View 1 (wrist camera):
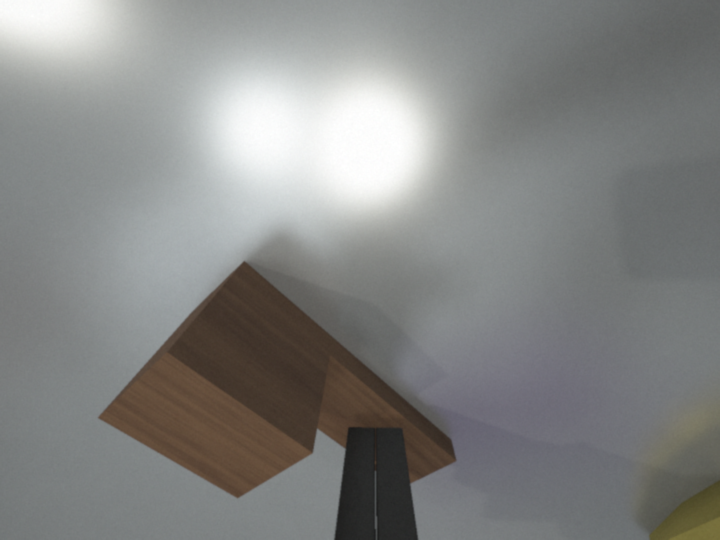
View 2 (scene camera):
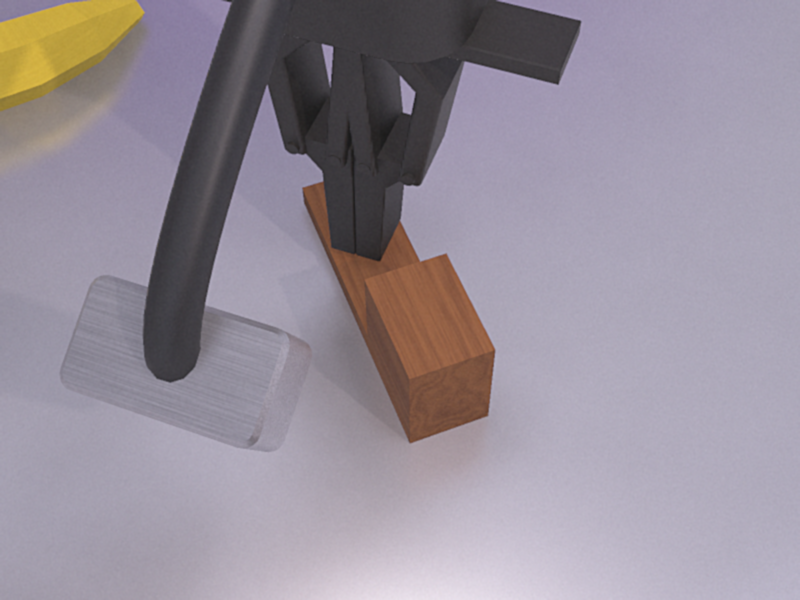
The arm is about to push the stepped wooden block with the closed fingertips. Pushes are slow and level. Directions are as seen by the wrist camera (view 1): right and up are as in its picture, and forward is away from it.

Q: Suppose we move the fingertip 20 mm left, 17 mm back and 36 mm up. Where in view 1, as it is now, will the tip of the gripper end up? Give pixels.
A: (313, 360)

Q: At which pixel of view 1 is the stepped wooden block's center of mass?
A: (284, 385)

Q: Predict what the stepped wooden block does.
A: It slides, and turns counterclockwise by about 5° (seen from above).

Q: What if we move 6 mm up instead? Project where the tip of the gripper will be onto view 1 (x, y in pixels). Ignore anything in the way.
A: (375, 431)
